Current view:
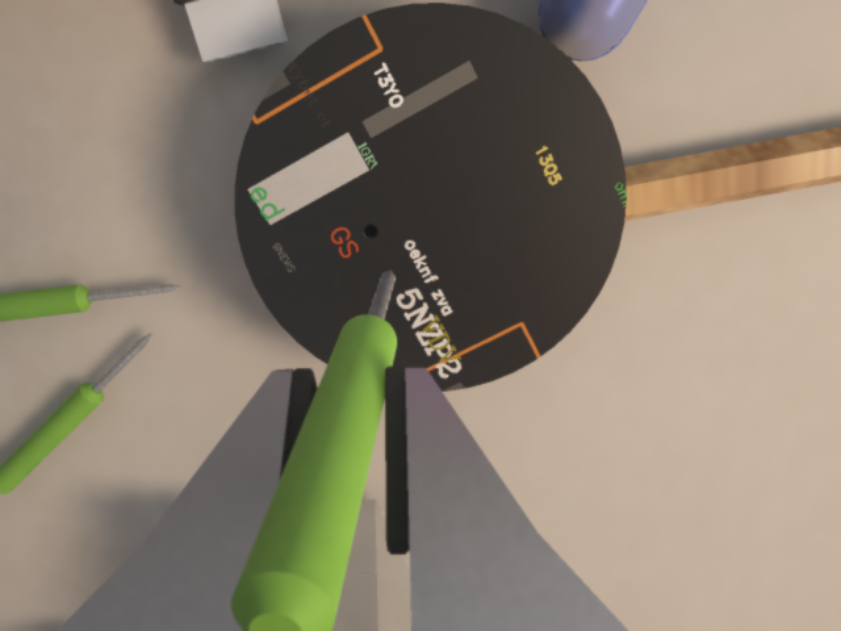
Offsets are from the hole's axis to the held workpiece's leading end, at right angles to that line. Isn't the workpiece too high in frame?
Yes
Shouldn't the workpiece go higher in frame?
No
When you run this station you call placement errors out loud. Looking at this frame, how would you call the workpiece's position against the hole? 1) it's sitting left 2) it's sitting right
2
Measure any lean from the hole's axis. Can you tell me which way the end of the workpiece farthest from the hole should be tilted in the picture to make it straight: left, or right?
Right
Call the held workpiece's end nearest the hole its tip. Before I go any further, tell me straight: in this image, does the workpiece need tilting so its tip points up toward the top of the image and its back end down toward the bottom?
No
